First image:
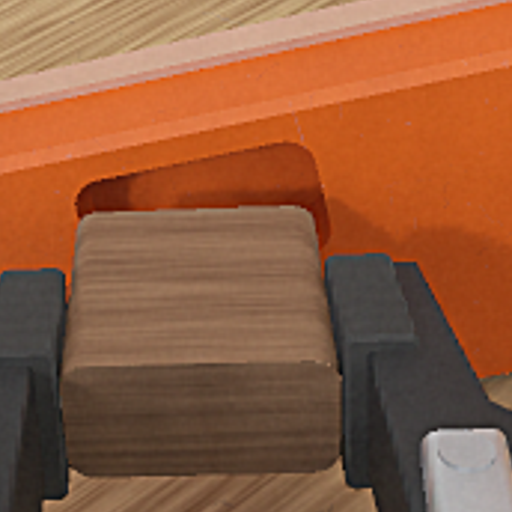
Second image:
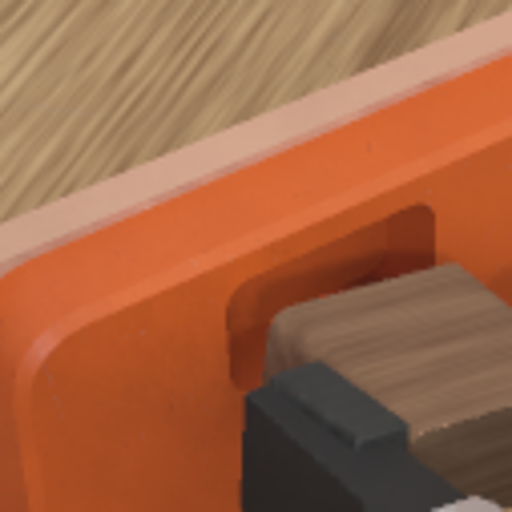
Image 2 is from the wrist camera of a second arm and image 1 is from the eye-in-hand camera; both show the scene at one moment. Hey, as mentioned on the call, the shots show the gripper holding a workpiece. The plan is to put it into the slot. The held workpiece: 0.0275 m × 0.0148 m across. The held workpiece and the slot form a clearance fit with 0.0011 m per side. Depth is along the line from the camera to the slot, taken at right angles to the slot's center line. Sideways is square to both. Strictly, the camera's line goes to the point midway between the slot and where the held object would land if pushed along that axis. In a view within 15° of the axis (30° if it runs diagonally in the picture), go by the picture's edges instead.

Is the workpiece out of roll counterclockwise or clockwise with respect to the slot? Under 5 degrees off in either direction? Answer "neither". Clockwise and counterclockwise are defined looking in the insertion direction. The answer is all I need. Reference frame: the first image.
clockwise
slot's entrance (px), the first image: (203, 218)
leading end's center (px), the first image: (196, 261)
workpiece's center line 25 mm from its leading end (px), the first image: (200, 417)
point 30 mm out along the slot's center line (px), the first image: (211, 394)
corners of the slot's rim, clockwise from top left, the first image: (67, 186), (309, 135), (337, 249), (104, 295)
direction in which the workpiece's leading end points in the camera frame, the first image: [0.04, -0.44, 0.90]
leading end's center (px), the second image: (362, 337)
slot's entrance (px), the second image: (334, 298)
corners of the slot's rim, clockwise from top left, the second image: (223, 290), (435, 194), (436, 305), (232, 401)
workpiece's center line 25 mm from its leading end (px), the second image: (496, 459)
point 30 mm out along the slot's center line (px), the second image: (492, 438)
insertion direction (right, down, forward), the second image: [-0.51, -0.48, 0.71]
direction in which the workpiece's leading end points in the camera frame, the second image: [-0.50, -0.49, 0.71]
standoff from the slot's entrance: 7 mm
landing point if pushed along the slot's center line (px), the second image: (326, 304)
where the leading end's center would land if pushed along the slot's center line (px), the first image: (195, 223)
